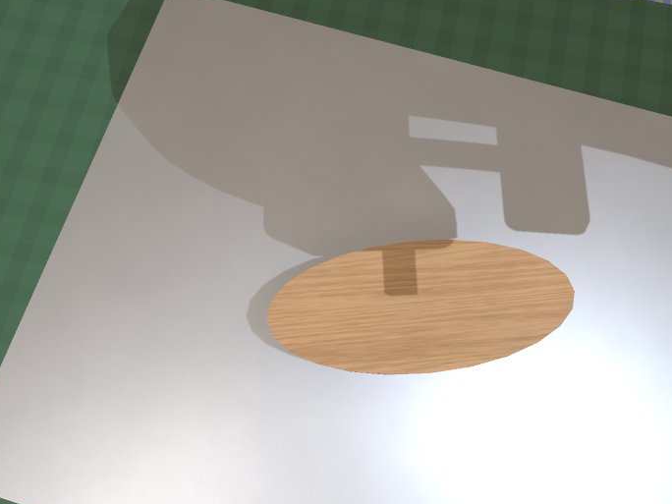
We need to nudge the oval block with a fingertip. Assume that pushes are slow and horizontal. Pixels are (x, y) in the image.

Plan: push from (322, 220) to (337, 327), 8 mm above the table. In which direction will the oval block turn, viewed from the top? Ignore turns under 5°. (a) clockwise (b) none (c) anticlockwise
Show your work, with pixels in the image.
In the image, it goes mostly down.
The center of mass is at (416, 310).
The push's line passes left of the center of mass.
Pushing down, left of the center of mass, turns it counterclockwise.
Answer: c
